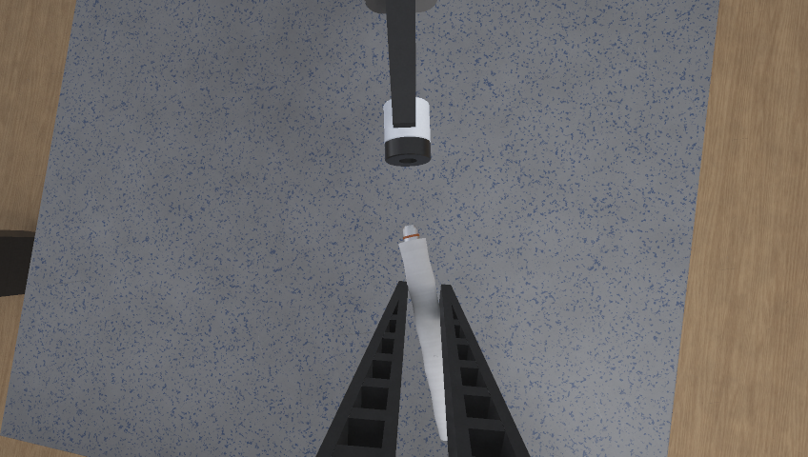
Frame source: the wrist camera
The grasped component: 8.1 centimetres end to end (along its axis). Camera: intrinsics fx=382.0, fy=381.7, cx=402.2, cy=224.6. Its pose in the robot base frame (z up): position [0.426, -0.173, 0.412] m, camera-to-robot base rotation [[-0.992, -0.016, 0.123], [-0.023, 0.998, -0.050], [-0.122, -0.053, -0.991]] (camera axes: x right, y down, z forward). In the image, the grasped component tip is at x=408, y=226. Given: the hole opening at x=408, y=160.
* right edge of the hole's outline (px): x=417, y=160
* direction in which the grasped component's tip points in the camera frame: [-0.20, -0.97, 0.14]
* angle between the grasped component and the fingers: 62 degrees

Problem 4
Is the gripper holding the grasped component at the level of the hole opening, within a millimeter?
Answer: no
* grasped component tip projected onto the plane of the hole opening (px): x=406, y=159
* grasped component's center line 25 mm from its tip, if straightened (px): x=410, y=288

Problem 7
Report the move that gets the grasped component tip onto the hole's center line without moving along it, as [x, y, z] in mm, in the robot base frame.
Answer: [-0.3, 0.1, -2.4]

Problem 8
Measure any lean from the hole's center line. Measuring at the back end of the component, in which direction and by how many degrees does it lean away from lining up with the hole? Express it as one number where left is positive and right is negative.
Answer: -10°

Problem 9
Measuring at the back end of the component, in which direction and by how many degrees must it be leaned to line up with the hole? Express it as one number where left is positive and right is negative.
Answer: +10°

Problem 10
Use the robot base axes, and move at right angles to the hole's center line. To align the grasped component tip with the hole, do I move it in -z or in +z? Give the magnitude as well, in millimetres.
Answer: 2.4 mm -z

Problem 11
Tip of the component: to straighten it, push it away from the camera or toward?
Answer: Toward

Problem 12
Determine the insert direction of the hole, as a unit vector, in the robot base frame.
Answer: [0.06, -1.00, -0.04]

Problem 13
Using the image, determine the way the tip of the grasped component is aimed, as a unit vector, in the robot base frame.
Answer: [0.24, -0.97, -0.06]
